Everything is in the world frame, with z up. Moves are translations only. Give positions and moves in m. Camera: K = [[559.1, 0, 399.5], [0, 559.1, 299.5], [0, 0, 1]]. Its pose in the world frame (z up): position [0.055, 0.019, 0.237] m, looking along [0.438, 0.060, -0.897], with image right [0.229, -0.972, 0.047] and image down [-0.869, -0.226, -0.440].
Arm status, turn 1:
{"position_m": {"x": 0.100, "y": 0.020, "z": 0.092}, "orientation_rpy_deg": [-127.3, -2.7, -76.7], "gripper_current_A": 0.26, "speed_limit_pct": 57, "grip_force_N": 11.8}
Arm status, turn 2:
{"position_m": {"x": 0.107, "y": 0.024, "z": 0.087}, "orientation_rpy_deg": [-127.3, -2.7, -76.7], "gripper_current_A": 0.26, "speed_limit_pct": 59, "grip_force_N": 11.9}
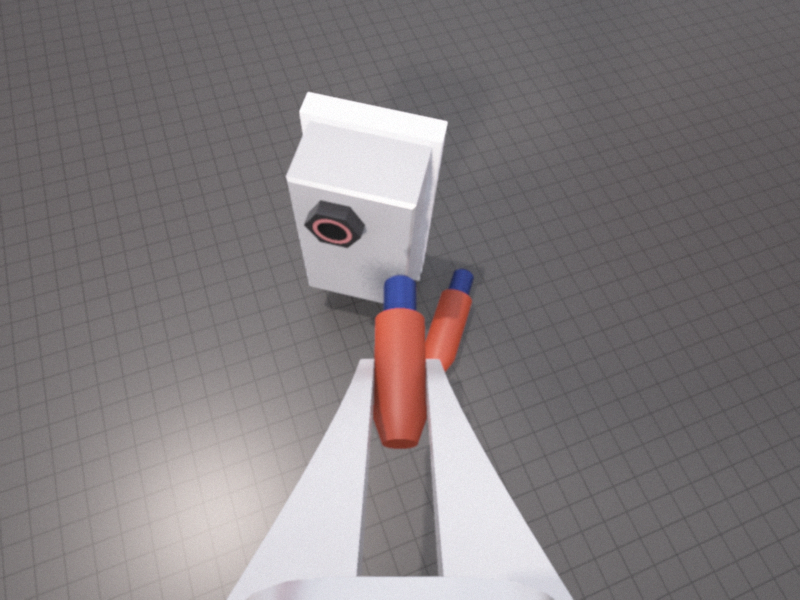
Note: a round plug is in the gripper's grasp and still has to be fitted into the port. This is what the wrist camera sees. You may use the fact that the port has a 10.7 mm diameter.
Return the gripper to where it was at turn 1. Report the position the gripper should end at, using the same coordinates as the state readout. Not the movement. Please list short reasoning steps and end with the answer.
Now at {"x": 0.107, "y": 0.024, "z": 0.087}
Move by {"x": -0.007, "y": -0.004, "z": 0.005}
x: 0.107 - 0.007 = 0.100
y: 0.024 - 0.004 = 0.020
z: 0.087 + 0.005 = 0.092
Answer: {"x": 0.100, "y": 0.020, "z": 0.092}

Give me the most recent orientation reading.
[-127.3, -2.7, -76.7]

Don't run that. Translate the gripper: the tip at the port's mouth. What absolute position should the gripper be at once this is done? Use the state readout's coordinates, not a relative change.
{"x": 0.123, "y": 0.051, "z": 0.080}
